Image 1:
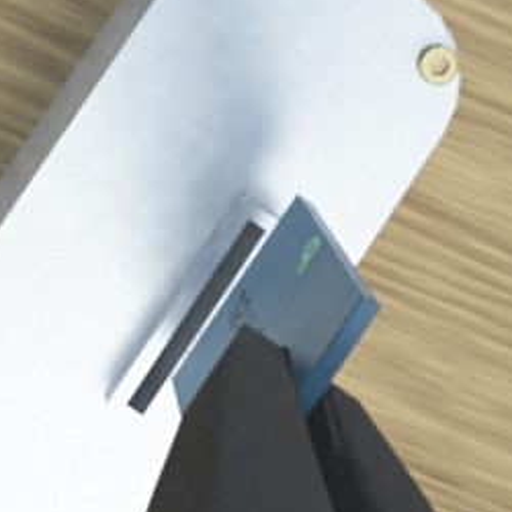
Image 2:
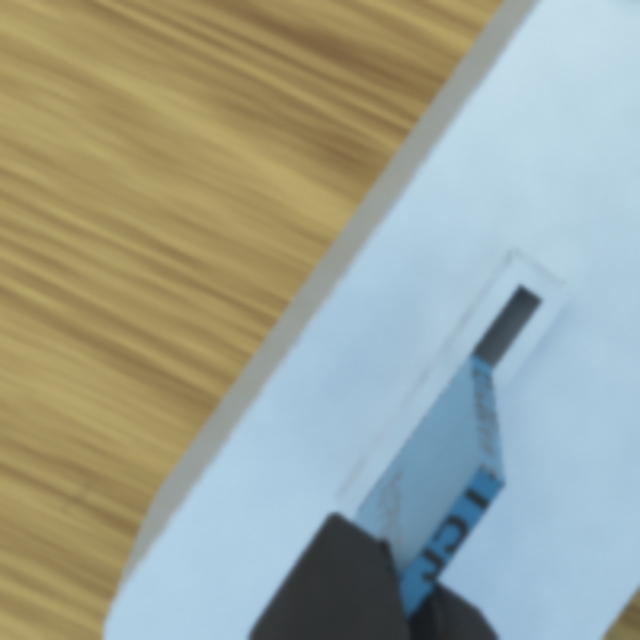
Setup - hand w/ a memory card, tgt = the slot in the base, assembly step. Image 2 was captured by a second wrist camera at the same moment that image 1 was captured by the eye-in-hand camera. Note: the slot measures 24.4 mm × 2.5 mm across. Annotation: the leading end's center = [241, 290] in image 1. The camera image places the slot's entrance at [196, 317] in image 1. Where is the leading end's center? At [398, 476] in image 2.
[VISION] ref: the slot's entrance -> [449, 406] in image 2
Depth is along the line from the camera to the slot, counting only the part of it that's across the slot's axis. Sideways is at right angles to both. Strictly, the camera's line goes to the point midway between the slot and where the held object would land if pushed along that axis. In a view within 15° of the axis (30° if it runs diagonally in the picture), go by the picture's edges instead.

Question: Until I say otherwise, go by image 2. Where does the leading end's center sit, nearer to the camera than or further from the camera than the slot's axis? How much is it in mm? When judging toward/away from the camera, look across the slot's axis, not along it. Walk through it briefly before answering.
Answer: Image 2: leading end at [398, 476], slot at [449, 406]
Image 1: leading end at [241, 290], slot at [196, 317]
Let g be the gap along the axis, d the offset away from image 2's camera, and s the offset to the right in image 2
s ≈ -4.4 mm
In image 2 it looks 5.5 mm out along the axis: 0.3 g + 0.95 d + 0.04 s = 5.5
In image 1 it looks -1.0 mm out along the axis: 0.32 g - 0.9 d - 0.31 s = -1.0
Solving: g = 5.0 mm, d = 4.4 mm
Answer: 4.4 mm further

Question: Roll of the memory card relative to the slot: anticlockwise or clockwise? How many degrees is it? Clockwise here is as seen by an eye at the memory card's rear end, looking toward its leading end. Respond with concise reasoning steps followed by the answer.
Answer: Across its leading end, its midline runs from [387, 468] to [408, 483]
Matched to the slot, that would run from [387, 468] to [408, 483]
So it's rolled about 0°
Answer: 0°

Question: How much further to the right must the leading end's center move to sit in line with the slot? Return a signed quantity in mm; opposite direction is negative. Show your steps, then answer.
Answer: Leading end at [398, 476], slot at [449, 406]
Gap along the axis ≈ 5.2 mm
Pushed straight in, it lands at [398, 455]
Its miss has a component of 51.1 px to the left
Scale that way ≈ 11.74 px/mm
Offset = 51.1 / 11.74 = 4.4 mm
Answer: 4.4

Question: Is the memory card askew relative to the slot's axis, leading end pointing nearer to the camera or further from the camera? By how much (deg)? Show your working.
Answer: If it were straight, the memory card would be seen about 19° from end-on
It's seen about 17° from end-on
Its rear end leans 19 - 17 = 2° nearer to the camera, so its leading end points further from the camera
Answer: 2° further
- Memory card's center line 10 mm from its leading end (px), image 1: [255, 324]
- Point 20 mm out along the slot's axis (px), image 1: [218, 381]
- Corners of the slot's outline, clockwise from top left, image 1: [249, 218], [267, 230], [143, 417], [124, 405]
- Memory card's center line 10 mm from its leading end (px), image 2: [396, 514]
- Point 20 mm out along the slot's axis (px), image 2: [453, 489]
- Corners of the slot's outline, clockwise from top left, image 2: [520, 283], [544, 300], [380, 527], [356, 510]
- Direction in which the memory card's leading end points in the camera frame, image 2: [0.10, 0.00, 1.00]
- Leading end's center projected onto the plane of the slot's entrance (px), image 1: [235, 276]

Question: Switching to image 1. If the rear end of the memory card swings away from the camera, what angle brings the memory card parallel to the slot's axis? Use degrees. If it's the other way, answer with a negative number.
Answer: -3

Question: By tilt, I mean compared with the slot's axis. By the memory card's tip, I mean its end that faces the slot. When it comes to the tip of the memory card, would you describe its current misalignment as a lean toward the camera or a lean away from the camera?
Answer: Toward
